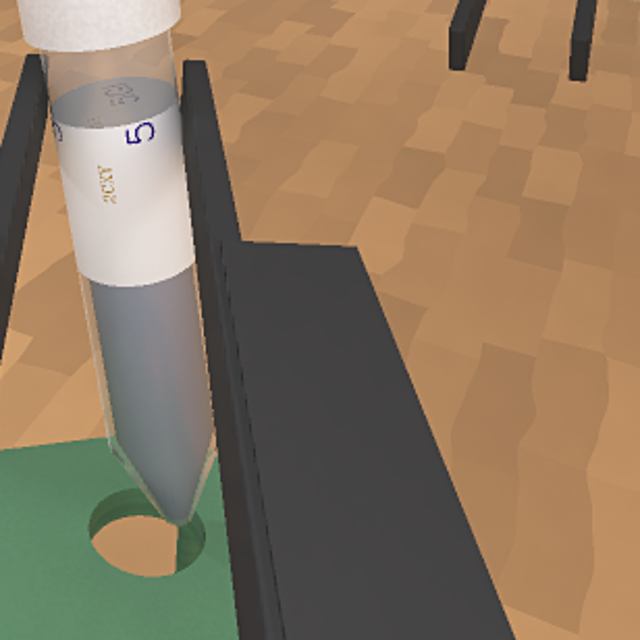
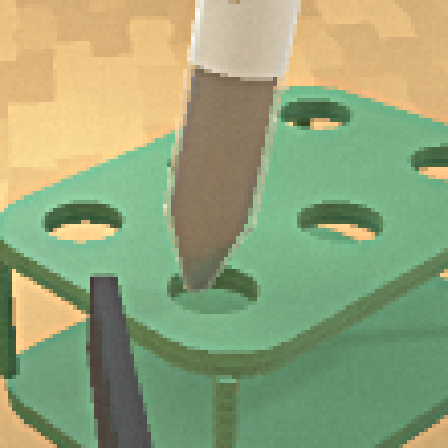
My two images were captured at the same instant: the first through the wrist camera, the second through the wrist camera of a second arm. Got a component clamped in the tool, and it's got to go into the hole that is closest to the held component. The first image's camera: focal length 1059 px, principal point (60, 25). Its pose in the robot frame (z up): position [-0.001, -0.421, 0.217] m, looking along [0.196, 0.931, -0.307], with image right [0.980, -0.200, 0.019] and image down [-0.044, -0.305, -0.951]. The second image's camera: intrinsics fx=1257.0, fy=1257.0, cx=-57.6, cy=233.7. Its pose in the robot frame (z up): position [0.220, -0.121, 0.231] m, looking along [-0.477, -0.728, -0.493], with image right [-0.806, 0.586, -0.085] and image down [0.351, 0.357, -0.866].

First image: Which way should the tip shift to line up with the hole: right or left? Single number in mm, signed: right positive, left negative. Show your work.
Tip at (178, 515), hole at (146, 529)
Gap along the axis ≈ 2.2 mm
Pushed straight in, it lands at (177, 526)
Its miss has a component of 30.5 px right
Scale that way ≈ 5.93 px/mm
Offset = 30.5 / 5.93 = 5.1 mm
Final answer: -5.1

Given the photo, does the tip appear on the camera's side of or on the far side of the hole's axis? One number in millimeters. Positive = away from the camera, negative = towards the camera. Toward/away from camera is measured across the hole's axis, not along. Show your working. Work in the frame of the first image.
The first image: tip at (178, 515), hole at (146, 529)
The second image: tip at (195, 289), hole at (212, 288)
Let g be the gap along the axis, d the offset away from the first image's camera, and s the offset to the right in the first image
s ≈ 5.1 mm
In the first image it looks 2.7 mm out along the axis: 0.73 g + 0.68 d - 0.01 s = 2.7
In the second image it looks -0.2 mm out along the axis: 0.84 g - 0.47 d - 0.25 s = -0.2
Solving: g = 2.2 mm, d = 1.7 mm
Final answer: 1.7

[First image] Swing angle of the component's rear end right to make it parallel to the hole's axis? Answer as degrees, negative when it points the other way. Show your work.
Tip at (178, 515)
50 mm back along its center line: (138, 258)
If it were straight, that would be at (195, 255)
The difference has a component of 56.7 px left
At about 6.47 px/mm, that's 56.7 / 6.47 = 8.8 mm
Its rear end leans asin(8.8 / 50) = 10° that way, so its tip points right
Final answer: 10
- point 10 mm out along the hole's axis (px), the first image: (149, 481)
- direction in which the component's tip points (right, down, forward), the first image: [0.16, 0.94, 0.30]
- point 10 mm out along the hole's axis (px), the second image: (213, 249)
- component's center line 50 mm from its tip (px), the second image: (236, 68)
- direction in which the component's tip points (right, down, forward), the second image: [-0.08, 0.90, 0.43]
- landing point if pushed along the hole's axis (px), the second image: (194, 297)
